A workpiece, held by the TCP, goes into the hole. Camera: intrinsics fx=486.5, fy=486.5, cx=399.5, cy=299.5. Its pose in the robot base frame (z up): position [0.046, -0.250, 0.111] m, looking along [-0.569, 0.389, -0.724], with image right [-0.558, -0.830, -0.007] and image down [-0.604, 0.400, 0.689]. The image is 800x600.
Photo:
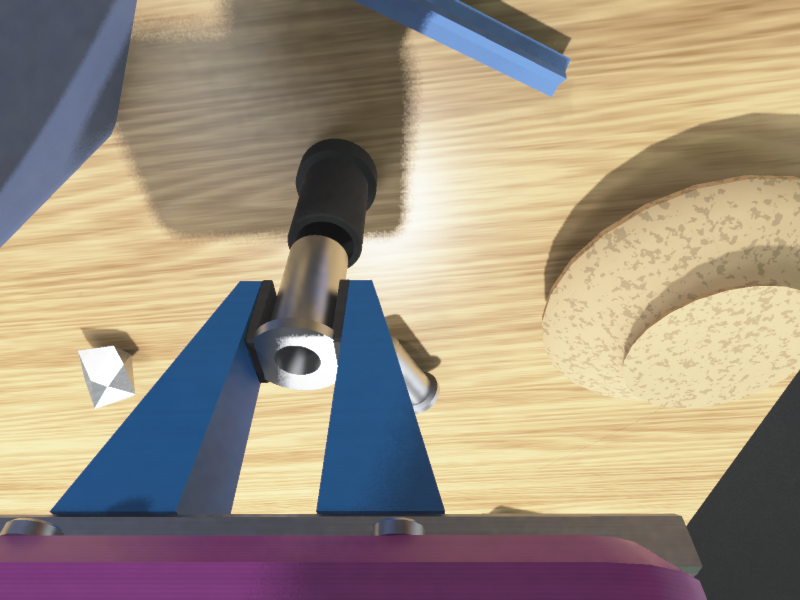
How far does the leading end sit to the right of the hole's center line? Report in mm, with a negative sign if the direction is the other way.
-1
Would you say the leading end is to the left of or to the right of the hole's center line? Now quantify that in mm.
left, 1 mm
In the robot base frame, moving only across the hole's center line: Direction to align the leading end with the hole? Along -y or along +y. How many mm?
-y, 1 mm
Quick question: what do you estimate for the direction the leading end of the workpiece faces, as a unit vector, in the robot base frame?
[0.00, 0.00, -1.00]
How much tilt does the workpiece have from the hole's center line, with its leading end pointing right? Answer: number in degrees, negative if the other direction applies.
0.1
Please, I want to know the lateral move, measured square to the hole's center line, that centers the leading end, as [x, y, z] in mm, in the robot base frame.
[-0.4, -0.6, 0.0]
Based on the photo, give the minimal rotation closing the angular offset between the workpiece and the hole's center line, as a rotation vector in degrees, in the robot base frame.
[0, 0, 0]
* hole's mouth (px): [324, 245]
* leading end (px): [318, 259]
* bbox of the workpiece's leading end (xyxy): [289, 235, 348, 281]
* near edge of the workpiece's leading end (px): [323, 236]
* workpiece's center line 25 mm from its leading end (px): [299, 353]
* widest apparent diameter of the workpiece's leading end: 59 px
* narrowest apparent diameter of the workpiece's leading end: 45 px
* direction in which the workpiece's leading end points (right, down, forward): [0.01, -0.69, 0.73]
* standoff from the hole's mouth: 4 mm
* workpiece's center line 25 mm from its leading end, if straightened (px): [299, 354]
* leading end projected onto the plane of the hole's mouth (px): [321, 245]
